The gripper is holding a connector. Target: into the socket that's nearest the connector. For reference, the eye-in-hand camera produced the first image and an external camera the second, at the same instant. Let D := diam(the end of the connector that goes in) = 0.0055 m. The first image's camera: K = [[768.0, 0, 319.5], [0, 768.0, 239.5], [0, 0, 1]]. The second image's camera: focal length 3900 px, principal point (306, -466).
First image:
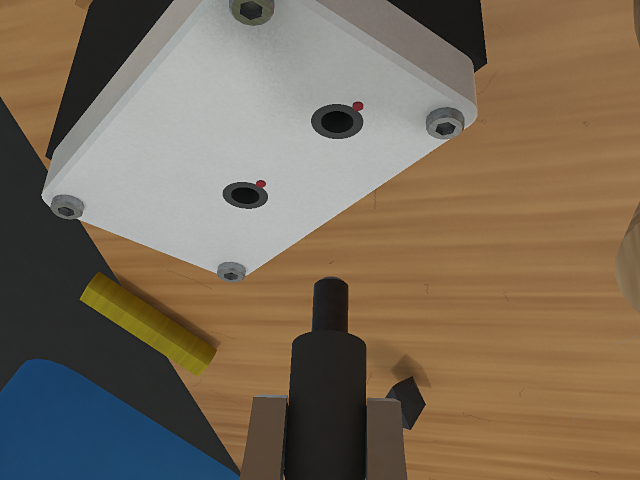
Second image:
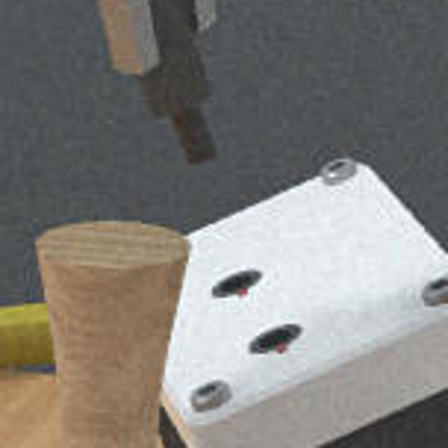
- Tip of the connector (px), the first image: (331, 282)
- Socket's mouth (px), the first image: (337, 122)
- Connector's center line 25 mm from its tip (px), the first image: (325, 438)
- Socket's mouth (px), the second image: (275, 339)
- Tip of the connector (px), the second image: (205, 160)
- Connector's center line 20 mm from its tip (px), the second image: (162, 52)
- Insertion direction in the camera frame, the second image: [0.34, 0.92, 0.19]
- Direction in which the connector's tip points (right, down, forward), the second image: [0.34, 0.92, 0.19]
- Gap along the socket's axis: 33.3 mm
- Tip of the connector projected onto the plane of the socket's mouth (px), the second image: (275, 339)
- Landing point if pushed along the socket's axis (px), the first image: (336, 121)
